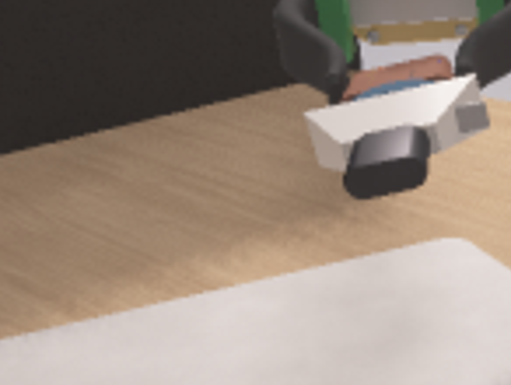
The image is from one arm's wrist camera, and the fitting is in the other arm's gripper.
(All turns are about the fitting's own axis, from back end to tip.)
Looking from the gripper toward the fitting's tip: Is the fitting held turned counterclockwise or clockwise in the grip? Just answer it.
Clockwise

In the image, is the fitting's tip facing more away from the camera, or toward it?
Toward

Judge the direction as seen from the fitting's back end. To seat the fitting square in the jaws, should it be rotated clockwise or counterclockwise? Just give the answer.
Counterclockwise
